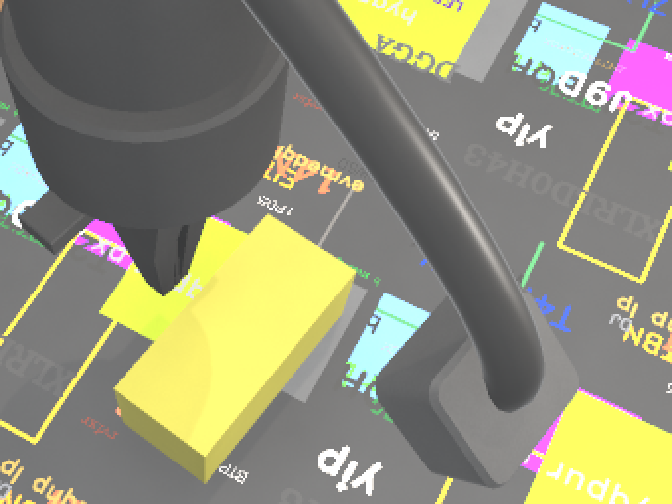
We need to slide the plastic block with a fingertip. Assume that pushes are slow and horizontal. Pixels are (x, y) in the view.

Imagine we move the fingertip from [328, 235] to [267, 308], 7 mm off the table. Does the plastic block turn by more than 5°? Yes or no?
No
